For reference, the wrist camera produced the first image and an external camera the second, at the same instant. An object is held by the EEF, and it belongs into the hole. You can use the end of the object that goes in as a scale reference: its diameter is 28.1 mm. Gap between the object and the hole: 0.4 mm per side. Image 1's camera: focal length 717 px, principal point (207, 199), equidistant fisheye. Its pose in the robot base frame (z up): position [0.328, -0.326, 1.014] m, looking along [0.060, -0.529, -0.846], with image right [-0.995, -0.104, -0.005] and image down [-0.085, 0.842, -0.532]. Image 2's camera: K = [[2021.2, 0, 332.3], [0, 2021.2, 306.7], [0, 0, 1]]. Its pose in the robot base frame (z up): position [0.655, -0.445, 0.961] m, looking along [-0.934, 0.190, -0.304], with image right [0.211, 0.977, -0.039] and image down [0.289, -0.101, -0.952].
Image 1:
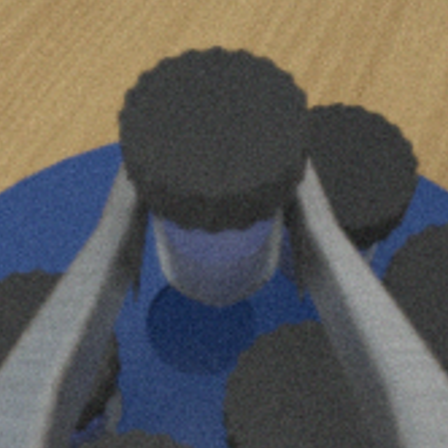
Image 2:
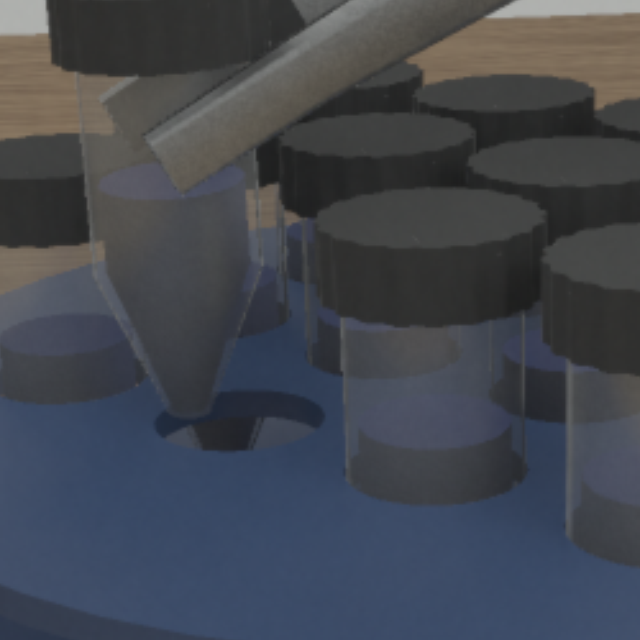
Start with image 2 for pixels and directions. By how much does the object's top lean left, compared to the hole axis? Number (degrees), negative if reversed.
+1
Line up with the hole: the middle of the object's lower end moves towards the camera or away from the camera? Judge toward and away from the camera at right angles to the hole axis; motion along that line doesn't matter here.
Towards
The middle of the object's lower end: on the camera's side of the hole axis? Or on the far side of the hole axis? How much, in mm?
3 mm to the far side
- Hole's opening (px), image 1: (200, 322)
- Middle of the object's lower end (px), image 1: (219, 296)
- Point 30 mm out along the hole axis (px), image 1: (198, 272)
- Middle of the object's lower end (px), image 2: (190, 410)
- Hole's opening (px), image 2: (239, 419)
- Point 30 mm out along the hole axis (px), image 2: (229, 248)
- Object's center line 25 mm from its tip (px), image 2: (179, 271)
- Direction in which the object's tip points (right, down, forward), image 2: [0.05, 0.94, 0.33]
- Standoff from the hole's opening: 1 mm
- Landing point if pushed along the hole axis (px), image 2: (190, 416)
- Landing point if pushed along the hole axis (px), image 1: (219, 297)
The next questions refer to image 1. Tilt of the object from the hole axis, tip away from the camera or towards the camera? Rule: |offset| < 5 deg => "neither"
neither
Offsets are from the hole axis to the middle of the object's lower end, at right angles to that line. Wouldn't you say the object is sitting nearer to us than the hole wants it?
No
